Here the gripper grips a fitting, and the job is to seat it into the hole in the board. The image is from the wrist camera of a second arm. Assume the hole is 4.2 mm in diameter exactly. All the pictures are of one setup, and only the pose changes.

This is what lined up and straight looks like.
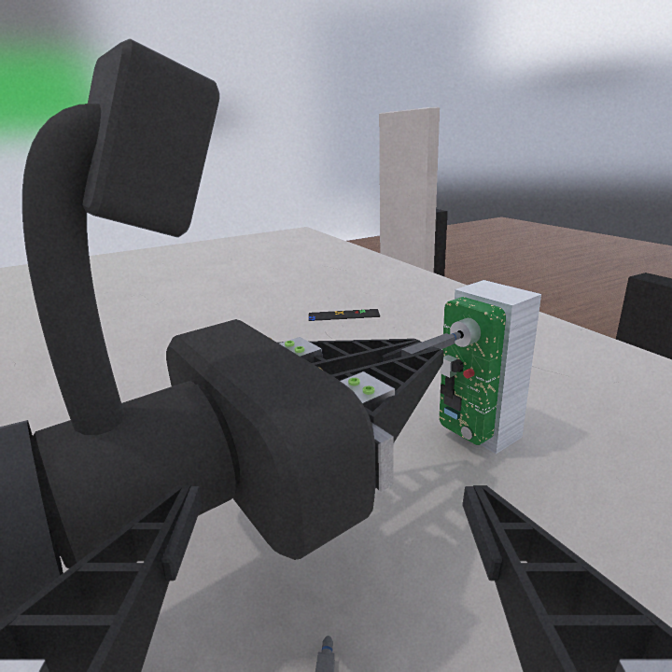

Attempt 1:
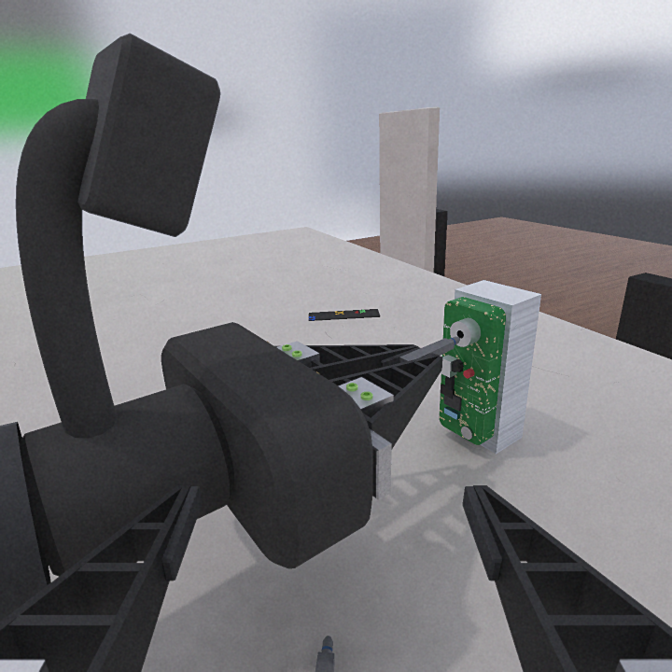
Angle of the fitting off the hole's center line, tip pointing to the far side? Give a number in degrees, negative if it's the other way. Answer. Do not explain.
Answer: -1

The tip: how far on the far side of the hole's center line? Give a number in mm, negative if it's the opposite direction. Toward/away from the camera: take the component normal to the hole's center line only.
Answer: -1.3

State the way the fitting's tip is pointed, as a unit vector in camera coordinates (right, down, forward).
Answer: [0.81, -0.31, 0.50]

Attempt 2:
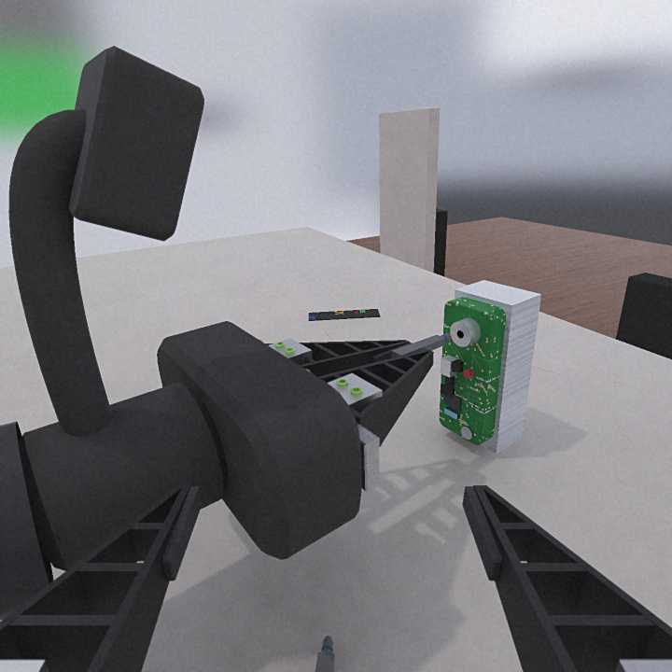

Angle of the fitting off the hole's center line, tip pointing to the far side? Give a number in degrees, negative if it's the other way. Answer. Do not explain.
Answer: 0

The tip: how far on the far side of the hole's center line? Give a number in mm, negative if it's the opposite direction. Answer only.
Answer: 3.3

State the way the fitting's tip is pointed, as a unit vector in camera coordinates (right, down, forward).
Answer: [0.81, -0.27, 0.52]

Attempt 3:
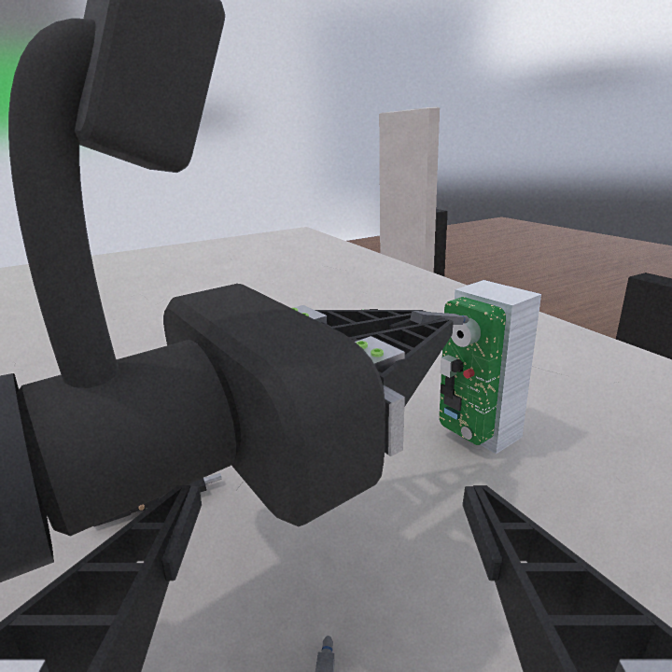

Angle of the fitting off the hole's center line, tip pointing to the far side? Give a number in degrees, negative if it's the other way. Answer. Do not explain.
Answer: 9

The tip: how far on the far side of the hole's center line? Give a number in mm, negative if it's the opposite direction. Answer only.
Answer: -8.1

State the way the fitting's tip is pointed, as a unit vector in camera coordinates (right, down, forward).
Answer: [0.79, 0.00, 0.61]

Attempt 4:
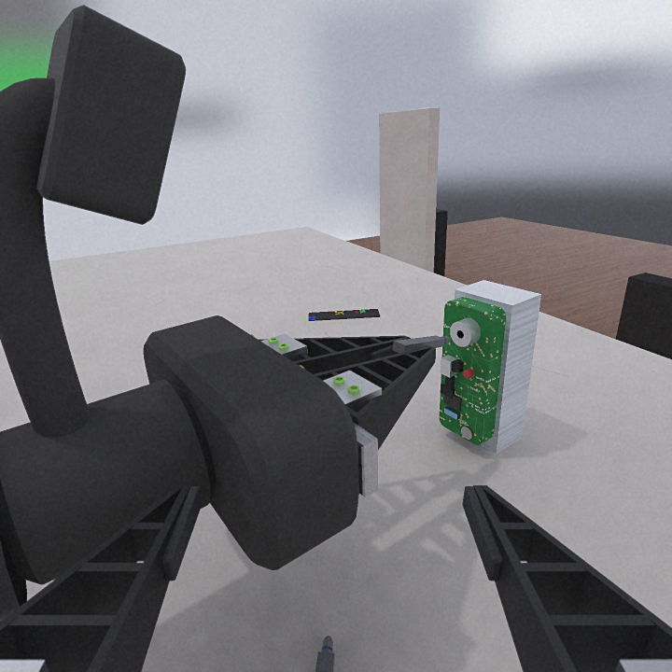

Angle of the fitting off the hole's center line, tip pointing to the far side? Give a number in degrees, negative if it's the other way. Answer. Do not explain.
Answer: 10

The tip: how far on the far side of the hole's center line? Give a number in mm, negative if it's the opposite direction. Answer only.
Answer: -1.0

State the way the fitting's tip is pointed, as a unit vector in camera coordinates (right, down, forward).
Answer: [0.76, -0.10, 0.65]

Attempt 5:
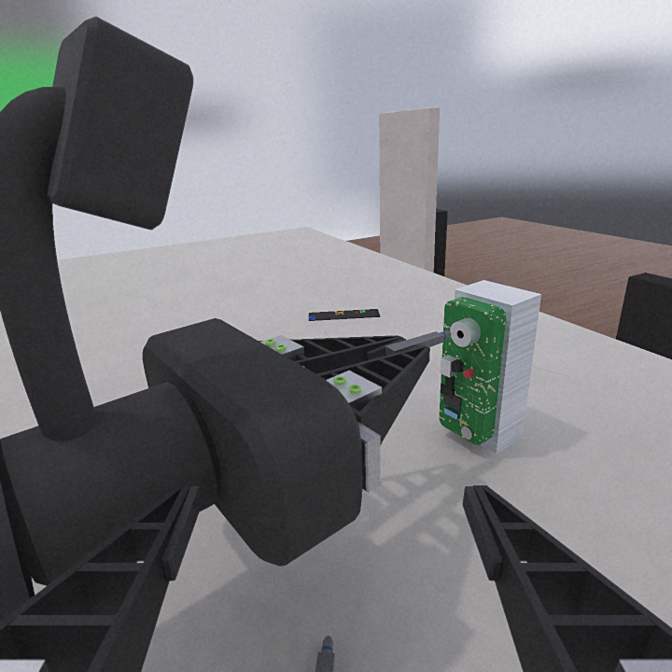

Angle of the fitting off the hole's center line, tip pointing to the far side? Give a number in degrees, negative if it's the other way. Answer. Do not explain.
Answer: -5

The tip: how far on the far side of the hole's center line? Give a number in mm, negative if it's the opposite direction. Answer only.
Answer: -2.2

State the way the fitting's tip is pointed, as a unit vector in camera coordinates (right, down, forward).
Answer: [0.86, -0.25, 0.45]
